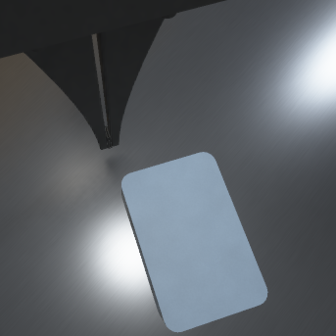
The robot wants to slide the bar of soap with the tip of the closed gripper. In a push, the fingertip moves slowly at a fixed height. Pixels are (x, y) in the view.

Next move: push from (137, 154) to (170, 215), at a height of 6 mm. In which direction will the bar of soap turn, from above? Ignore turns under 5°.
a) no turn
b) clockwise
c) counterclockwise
a

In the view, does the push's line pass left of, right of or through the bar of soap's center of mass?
Through it

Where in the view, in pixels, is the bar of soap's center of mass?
(186, 237)
